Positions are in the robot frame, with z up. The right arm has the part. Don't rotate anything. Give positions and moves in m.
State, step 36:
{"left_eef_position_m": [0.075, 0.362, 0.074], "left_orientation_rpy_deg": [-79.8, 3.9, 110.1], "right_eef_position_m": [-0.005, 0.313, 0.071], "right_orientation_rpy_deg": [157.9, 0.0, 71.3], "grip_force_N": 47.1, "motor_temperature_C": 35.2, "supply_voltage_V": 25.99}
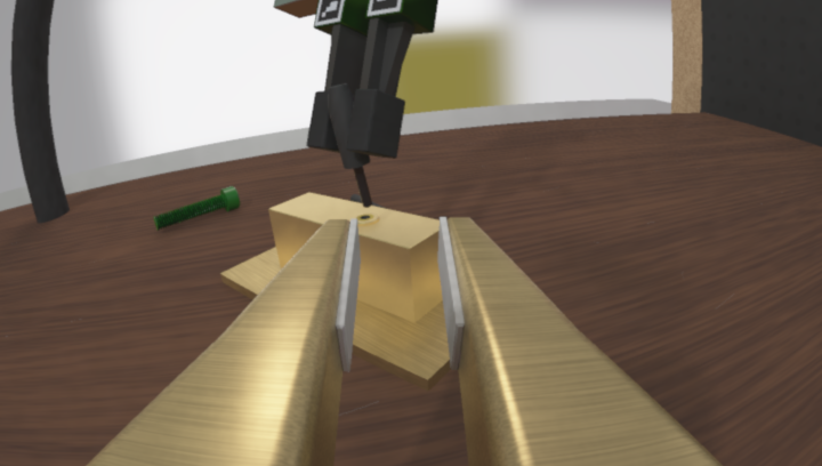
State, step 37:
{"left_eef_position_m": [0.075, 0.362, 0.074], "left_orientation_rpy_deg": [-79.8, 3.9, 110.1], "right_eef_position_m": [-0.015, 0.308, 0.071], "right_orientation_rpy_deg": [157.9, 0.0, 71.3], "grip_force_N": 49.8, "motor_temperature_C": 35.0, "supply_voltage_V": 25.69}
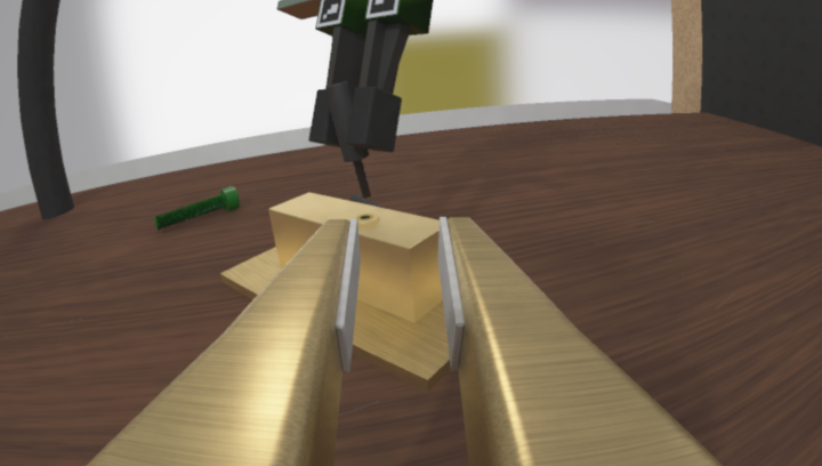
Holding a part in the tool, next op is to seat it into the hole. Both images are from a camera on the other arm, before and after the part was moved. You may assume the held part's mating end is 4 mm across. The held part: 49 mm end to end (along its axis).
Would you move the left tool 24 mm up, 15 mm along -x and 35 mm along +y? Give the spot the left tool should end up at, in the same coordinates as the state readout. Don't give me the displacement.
[0.060, 0.397, 0.098]
